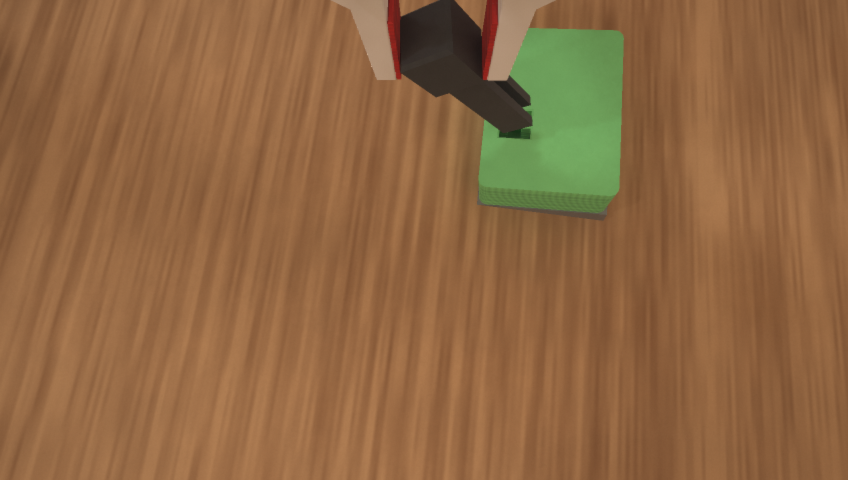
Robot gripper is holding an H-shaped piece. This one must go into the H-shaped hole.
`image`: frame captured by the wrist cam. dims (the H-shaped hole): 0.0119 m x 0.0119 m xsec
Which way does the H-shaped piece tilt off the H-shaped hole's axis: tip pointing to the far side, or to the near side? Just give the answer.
far side

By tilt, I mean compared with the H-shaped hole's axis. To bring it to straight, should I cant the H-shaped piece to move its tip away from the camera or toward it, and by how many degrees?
Tip toward the camera, 11°

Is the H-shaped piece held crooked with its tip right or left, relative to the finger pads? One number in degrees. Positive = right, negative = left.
30

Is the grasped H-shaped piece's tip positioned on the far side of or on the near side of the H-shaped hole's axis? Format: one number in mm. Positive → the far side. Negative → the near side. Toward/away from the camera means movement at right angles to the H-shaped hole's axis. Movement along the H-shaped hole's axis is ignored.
-6

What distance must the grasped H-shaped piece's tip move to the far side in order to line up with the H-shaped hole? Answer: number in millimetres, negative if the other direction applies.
6

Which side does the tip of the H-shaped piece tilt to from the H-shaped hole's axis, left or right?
right

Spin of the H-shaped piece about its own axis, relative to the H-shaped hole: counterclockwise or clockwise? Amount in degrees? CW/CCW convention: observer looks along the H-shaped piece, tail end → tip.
8° counterclockwise

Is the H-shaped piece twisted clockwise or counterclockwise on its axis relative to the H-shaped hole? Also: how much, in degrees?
8° counterclockwise
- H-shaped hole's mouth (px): (515, 123)
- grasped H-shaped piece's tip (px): (517, 115)
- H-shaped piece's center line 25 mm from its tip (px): (487, 89)
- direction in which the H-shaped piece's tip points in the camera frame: [0.53, 0.11, 0.84]
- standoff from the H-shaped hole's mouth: 17 mm
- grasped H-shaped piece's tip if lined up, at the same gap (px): (518, 100)
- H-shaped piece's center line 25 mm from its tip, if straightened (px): (522, 75)
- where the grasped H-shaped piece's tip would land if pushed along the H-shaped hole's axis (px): (514, 137)
